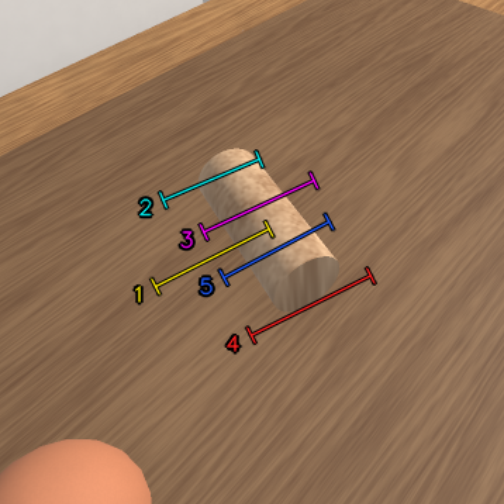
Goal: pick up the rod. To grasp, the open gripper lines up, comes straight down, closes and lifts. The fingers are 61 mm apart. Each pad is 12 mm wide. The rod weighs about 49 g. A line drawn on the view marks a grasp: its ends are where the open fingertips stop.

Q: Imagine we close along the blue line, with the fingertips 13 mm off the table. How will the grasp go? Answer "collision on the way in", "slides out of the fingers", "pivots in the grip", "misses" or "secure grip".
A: secure grip
